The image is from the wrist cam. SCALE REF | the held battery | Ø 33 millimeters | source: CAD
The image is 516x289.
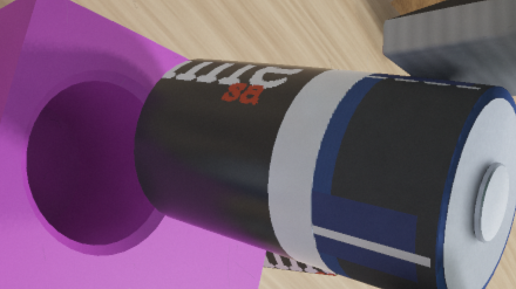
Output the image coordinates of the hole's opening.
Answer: [105, 162]
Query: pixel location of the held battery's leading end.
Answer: [197, 140]
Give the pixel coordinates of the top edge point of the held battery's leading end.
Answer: [202, 58]
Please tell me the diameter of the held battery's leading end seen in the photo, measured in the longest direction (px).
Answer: 163 px
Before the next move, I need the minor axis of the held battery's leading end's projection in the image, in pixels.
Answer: 116 px
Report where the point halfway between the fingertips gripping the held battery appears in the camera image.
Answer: [409, 188]
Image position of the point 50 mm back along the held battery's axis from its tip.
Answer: [422, 187]
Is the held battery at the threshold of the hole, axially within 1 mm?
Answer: No
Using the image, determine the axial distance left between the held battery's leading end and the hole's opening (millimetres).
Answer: 13.6 mm
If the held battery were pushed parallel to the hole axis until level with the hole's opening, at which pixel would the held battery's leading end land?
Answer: [156, 143]
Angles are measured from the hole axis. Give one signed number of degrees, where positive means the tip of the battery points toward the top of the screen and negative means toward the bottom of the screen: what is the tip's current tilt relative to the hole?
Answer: 10.9
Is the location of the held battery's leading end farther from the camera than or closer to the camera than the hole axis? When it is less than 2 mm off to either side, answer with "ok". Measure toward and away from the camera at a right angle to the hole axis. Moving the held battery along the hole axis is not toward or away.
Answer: Farther
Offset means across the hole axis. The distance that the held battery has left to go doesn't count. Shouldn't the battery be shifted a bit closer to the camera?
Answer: Yes
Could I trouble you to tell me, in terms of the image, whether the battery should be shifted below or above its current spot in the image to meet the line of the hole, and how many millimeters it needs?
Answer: Below, 3.4 mm
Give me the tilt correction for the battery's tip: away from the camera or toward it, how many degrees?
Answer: Away from the camera, 2.5°
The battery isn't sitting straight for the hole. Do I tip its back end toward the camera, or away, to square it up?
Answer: Toward
